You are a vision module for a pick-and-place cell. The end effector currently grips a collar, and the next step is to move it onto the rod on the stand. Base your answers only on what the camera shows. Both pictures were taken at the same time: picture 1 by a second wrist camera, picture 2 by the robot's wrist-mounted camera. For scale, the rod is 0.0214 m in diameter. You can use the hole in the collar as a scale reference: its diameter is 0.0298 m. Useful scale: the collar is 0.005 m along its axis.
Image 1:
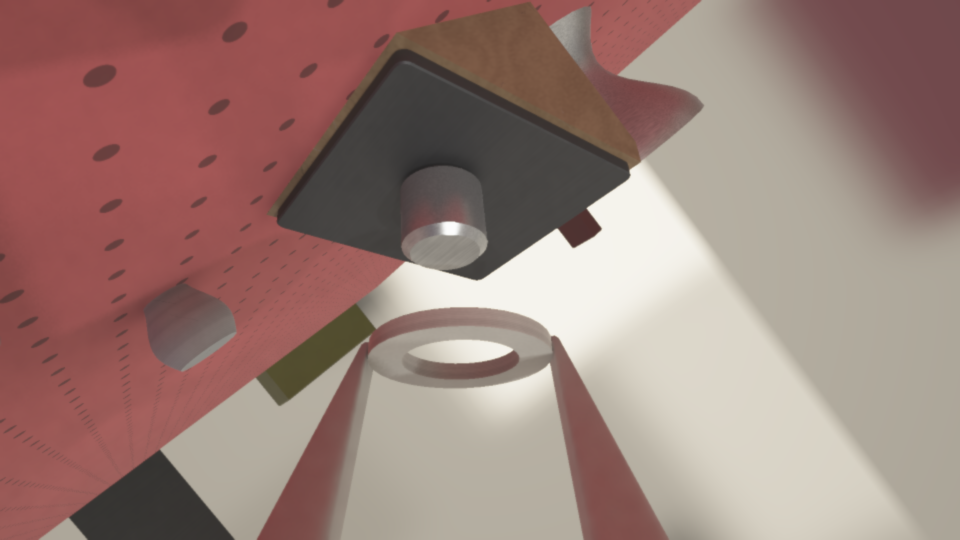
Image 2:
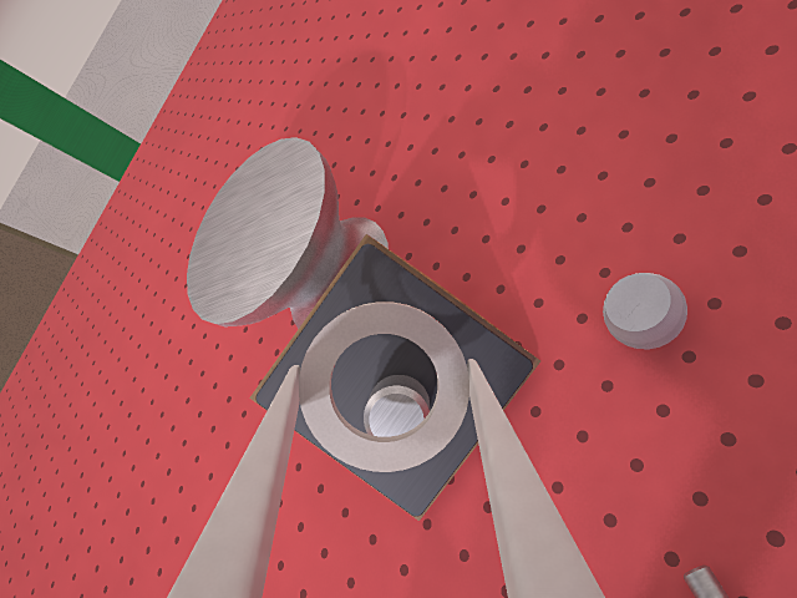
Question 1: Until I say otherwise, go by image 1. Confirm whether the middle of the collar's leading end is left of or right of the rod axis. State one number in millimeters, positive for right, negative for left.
2.2
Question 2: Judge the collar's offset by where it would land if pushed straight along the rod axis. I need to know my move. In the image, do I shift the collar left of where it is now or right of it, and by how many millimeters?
Left of it, 2.2 mm
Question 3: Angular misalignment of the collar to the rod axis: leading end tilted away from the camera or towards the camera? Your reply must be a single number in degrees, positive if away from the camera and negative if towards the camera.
0
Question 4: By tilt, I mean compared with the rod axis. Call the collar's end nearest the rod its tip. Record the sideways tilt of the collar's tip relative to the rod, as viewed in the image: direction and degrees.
Right, 3°
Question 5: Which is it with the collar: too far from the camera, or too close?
Too far from the camera, 15.7 mm.
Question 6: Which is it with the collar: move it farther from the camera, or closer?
Move it closer to the camera, 15.7 mm.
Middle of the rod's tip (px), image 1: [445, 253]
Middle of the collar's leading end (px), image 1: [460, 344]
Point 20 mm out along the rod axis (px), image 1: [450, 327]
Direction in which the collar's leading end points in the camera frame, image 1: [-0.03, -0.88, 0.47]
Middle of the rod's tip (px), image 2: [396, 420]
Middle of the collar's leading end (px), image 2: [384, 384]
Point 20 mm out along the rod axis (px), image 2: [392, 441]
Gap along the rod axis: 18.1 mm
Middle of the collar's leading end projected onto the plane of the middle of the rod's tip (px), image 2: [388, 371]
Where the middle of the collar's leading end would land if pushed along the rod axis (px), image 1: [455, 281]
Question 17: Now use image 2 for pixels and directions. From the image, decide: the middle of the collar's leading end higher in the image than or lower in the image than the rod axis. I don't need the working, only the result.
Higher
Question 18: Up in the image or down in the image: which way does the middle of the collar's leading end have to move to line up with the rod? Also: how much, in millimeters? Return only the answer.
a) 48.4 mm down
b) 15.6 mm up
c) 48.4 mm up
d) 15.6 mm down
d
